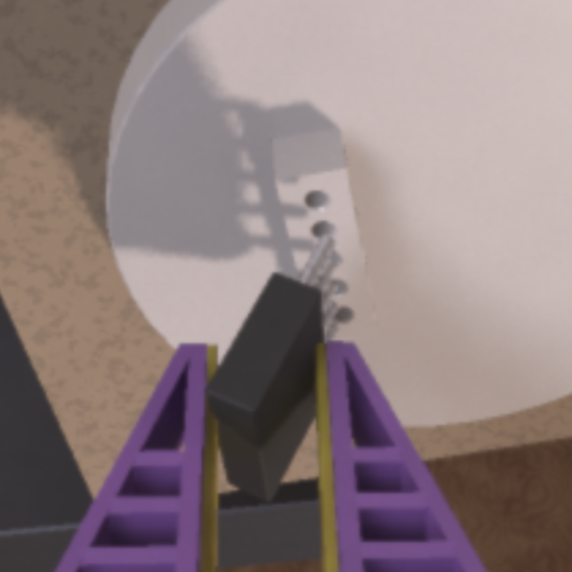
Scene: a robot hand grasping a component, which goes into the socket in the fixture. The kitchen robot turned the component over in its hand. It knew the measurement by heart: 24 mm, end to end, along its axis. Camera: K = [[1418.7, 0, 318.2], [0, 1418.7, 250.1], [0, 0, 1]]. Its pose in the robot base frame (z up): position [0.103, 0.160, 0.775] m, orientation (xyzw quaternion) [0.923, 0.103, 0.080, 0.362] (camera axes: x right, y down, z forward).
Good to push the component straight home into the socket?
No. Swing the component's tail end 31° right and 14° toward the camera, pivoting on its leading end. Twist it 10° counterclockwise, as seen from its tail end. Then slide it straight in.

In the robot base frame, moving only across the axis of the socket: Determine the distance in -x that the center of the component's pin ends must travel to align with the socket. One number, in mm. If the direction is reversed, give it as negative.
-0.2

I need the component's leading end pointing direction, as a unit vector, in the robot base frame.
[0.42, 0.37, -0.83]

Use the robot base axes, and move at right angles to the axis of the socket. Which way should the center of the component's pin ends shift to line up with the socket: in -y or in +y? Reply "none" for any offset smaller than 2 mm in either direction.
none

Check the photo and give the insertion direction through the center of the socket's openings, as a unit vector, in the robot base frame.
[0.00, 0.00, -1.00]

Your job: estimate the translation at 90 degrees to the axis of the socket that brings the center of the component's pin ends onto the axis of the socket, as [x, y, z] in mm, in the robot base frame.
[0.2, -0.2, 0.0]

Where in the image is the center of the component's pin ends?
[331, 283]

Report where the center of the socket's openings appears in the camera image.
[329, 260]

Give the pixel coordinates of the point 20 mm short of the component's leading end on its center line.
[256, 418]

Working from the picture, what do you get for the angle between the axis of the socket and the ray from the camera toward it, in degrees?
44°

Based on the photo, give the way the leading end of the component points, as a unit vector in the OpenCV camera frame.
[0.44, -0.77, 0.46]

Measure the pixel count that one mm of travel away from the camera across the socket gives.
5.7

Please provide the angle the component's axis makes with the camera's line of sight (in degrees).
64°

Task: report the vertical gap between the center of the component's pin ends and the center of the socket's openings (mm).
4.4 mm

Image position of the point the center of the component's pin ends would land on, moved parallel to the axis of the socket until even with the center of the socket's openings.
[328, 259]
